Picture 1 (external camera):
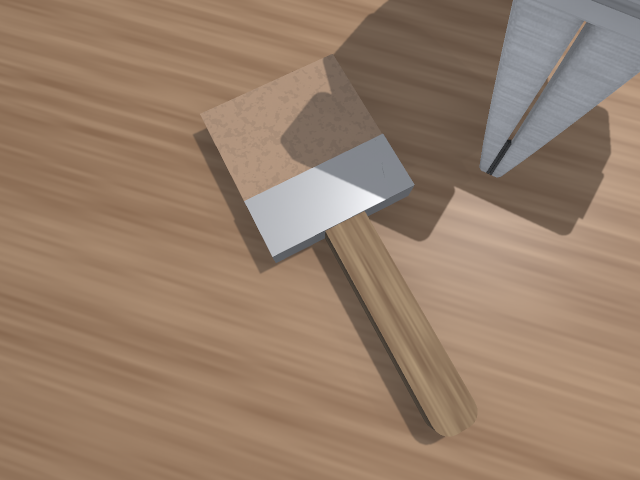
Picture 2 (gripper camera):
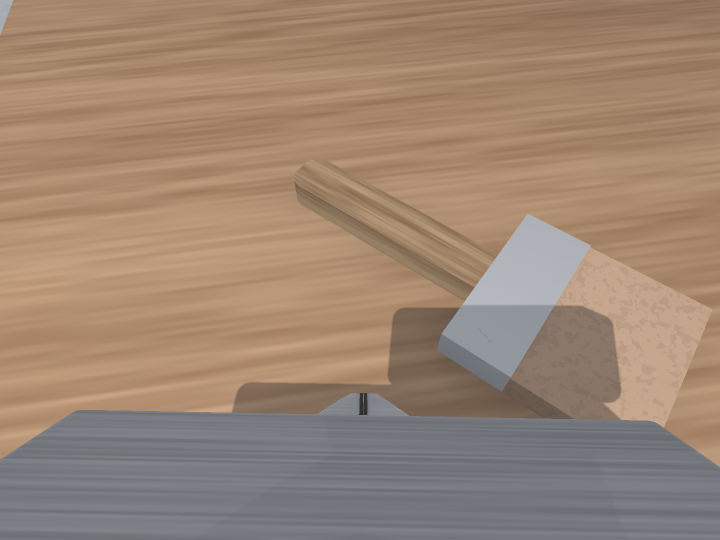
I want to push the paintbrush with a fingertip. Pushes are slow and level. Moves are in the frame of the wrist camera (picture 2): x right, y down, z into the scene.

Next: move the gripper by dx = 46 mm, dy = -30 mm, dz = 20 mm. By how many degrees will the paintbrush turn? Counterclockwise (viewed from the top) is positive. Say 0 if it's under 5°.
0
